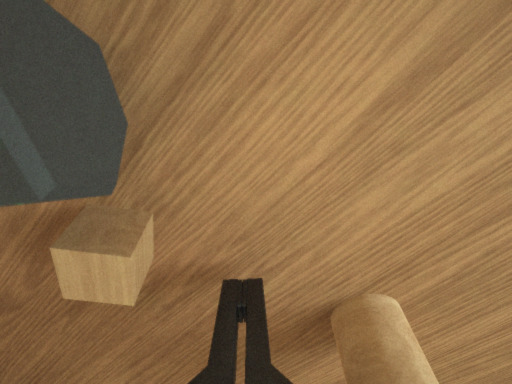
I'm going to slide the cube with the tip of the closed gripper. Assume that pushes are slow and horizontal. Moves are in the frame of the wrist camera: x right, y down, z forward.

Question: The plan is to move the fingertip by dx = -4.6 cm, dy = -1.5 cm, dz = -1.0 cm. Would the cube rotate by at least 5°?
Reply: No
